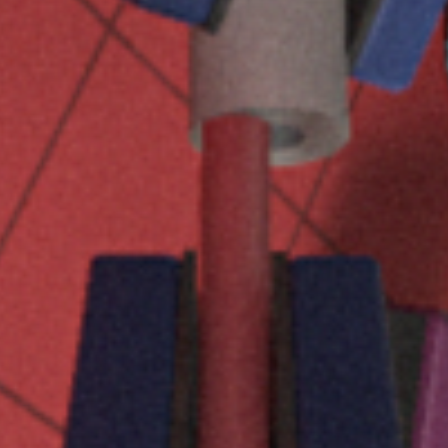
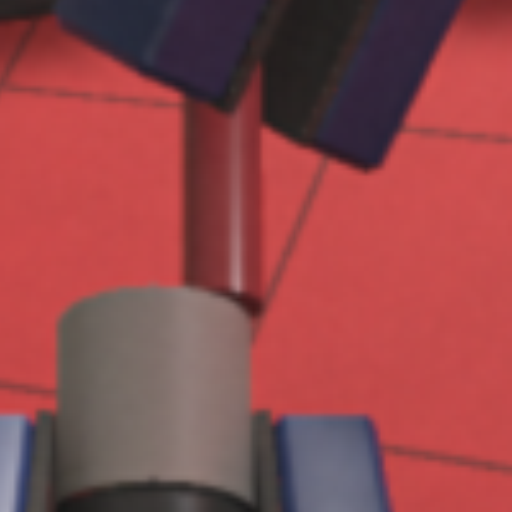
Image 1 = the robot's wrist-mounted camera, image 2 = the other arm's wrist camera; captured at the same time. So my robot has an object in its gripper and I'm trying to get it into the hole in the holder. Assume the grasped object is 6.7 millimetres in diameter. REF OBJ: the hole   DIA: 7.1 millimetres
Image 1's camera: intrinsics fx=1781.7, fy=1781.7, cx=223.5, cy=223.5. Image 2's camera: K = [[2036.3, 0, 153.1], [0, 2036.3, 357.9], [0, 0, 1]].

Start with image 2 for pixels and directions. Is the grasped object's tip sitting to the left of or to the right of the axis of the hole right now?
Right
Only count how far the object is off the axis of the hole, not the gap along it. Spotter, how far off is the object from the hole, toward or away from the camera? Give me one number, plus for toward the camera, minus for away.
+1.7 mm
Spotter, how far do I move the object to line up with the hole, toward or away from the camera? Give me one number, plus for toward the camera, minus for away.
-1.7 mm
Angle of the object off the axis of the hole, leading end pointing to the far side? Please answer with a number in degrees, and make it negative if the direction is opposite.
-1.2
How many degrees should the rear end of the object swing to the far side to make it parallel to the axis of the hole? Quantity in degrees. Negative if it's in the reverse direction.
-1.2
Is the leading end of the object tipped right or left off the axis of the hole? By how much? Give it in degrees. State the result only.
Left, 0.7°
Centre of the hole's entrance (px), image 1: [268, 137]
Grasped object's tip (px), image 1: [236, 127]
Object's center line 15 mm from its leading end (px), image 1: [234, 277]
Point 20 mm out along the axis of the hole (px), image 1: [272, 334]
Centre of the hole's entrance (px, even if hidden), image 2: [153, 326]
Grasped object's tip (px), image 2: [222, 308]
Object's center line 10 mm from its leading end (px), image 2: [222, 199]
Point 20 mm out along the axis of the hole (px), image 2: [153, 113]
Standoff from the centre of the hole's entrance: 0.8 mm
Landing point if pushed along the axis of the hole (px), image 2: [222, 317]
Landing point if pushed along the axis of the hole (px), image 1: [236, 119]
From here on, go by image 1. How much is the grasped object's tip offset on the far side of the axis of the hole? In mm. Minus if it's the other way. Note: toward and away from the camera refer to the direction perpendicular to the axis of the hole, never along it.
-4.9
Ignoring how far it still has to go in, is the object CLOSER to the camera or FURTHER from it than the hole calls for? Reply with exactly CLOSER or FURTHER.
CLOSER
